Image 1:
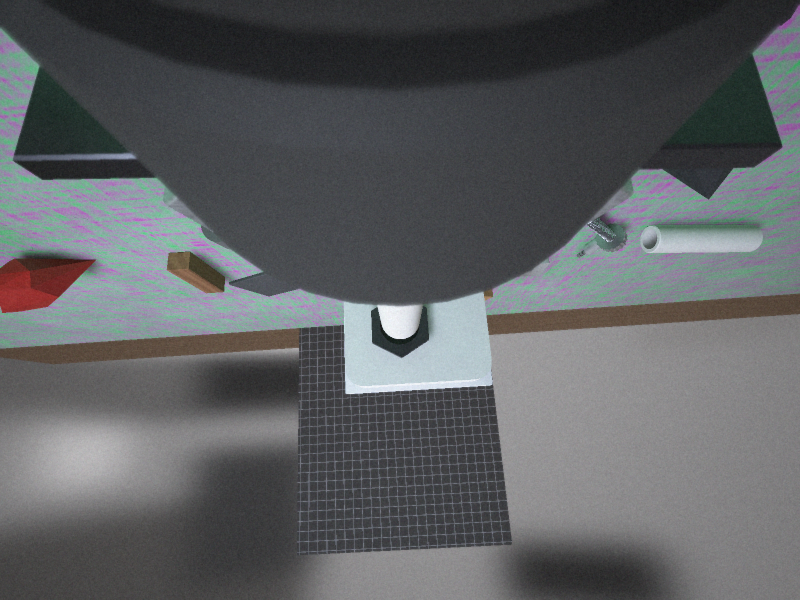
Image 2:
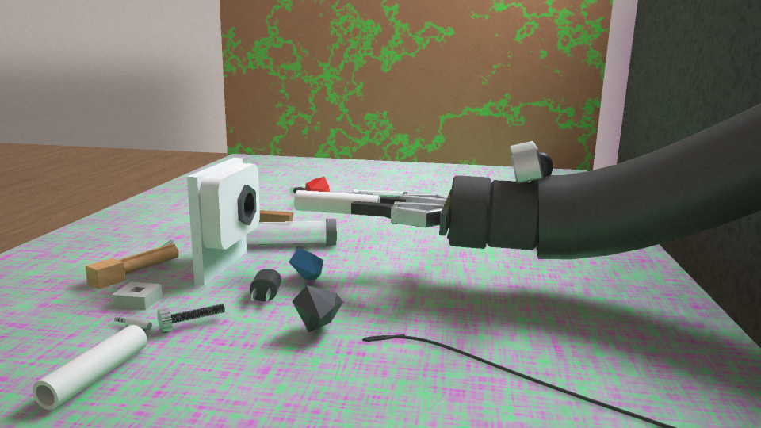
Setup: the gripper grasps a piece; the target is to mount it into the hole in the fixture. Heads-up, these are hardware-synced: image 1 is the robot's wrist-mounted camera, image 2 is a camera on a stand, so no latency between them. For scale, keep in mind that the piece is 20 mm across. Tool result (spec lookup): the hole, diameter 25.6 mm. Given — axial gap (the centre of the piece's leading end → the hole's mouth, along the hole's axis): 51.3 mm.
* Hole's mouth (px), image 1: [399, 324]
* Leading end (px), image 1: [400, 320]
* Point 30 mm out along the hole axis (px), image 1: [399, 313]
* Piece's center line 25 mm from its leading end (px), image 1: [400, 307]
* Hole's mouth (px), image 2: [249, 205]
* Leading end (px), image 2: [297, 200]
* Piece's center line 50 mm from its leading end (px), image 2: [346, 203]
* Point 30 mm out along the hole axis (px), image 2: [277, 207]
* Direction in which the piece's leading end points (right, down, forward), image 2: [-0.98, -0.07, 0.18]
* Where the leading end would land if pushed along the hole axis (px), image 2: [248, 197]
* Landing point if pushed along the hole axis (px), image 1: [401, 338]
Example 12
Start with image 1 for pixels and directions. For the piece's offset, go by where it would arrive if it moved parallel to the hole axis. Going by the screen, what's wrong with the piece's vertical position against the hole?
It's low
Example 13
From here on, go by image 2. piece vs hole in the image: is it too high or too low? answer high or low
high
